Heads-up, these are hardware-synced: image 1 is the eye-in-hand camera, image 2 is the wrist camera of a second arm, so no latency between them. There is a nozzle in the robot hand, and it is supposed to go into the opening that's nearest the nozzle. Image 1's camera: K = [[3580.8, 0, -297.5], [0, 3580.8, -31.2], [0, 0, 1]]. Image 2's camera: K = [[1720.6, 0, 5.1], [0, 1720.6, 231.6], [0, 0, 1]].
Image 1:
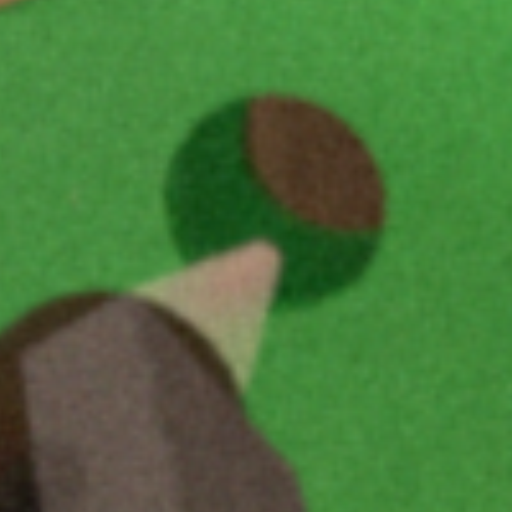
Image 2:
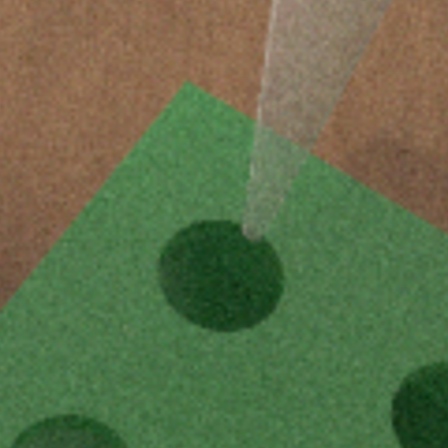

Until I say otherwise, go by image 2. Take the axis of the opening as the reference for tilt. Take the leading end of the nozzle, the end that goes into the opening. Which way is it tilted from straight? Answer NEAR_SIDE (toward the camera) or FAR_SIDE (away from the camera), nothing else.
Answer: NEAR_SIDE
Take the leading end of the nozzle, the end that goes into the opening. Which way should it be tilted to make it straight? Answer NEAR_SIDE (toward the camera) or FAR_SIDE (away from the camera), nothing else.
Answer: FAR_SIDE
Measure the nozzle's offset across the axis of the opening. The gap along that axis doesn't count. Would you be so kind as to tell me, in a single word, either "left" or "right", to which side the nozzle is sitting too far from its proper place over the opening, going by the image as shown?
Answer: right
